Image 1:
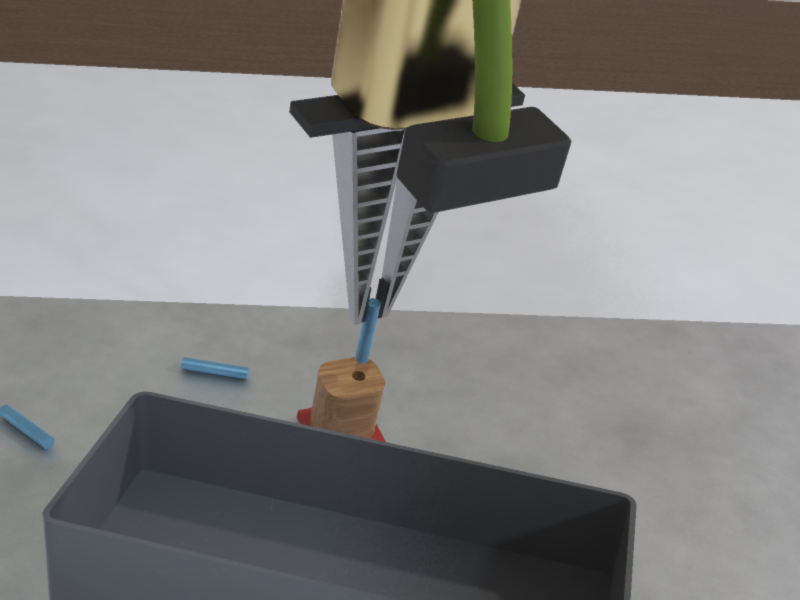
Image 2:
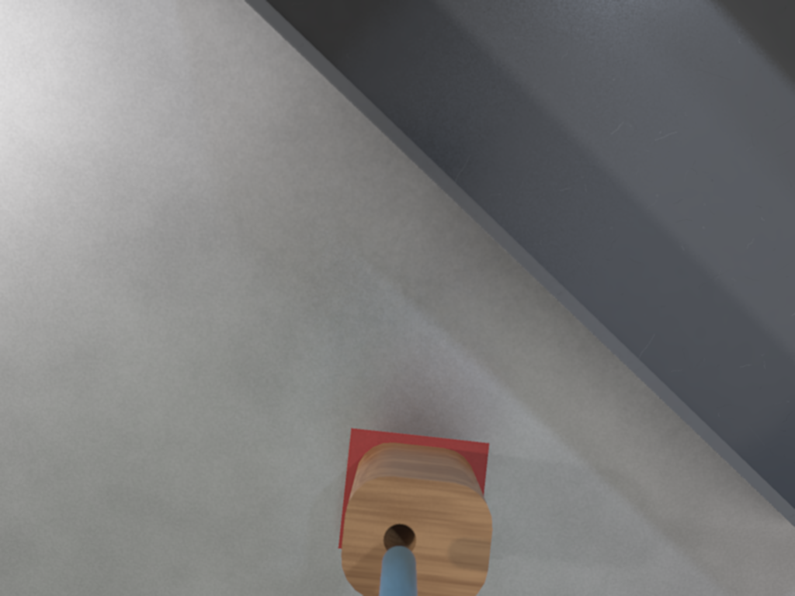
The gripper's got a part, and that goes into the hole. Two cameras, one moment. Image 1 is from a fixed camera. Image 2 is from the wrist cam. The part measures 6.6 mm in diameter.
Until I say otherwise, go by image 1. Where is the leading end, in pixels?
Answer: (361, 358)
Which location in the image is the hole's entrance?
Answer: (358, 375)
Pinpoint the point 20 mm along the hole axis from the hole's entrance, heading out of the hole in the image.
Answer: (364, 346)
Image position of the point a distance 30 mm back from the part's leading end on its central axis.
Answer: (371, 313)
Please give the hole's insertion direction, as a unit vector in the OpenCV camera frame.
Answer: [-0.17, 0.76, 0.63]
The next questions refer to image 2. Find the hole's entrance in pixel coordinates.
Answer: (399, 540)
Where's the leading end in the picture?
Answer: (399, 563)
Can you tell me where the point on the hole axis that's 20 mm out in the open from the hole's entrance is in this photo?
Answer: (399, 577)
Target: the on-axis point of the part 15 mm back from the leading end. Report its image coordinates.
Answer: (398, 594)
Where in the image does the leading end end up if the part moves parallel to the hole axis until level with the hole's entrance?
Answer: (399, 543)
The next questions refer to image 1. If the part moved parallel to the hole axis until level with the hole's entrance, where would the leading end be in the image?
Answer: (358, 374)
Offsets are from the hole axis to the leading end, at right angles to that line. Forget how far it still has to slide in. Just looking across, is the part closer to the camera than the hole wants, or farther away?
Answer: farther away
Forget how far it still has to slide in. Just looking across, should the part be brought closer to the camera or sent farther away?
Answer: closer
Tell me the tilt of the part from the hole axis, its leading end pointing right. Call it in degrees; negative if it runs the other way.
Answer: -0.4
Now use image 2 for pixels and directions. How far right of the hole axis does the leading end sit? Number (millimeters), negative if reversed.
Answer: -0.1
